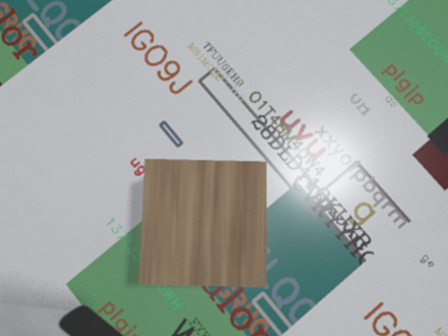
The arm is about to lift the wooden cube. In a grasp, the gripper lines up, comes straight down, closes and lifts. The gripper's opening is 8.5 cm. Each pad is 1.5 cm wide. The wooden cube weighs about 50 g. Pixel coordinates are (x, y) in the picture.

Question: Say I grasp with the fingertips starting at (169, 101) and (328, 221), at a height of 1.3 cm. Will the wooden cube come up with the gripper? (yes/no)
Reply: no
